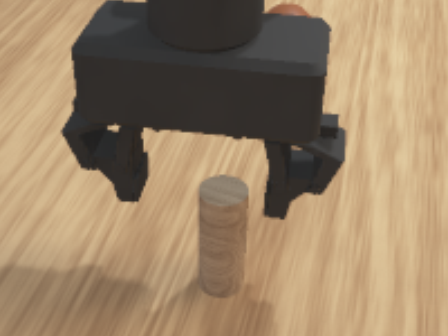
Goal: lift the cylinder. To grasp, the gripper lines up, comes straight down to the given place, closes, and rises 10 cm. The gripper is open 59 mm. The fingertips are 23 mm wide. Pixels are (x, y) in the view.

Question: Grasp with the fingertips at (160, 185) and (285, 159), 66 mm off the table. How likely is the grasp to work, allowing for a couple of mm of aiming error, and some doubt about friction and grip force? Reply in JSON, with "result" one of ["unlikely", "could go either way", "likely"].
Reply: {"result": "unlikely"}
